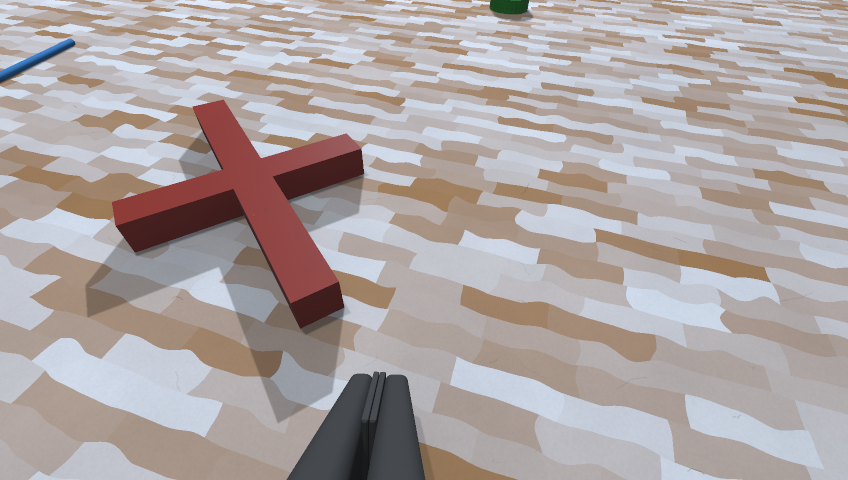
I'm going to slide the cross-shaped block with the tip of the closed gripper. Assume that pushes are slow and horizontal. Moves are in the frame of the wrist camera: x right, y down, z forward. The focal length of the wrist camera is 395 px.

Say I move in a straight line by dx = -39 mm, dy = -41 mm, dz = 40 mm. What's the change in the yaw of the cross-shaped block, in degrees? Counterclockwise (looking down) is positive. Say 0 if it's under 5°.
0

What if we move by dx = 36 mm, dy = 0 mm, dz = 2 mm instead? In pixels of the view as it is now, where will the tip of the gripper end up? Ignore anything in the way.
(521, 400)

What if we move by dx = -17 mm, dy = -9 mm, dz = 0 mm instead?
(311, 370)

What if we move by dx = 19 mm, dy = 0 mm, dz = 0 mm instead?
(456, 404)

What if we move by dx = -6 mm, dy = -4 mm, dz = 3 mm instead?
(359, 383)

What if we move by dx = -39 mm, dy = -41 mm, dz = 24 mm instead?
(262, 240)

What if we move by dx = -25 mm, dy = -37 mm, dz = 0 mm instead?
(280, 255)
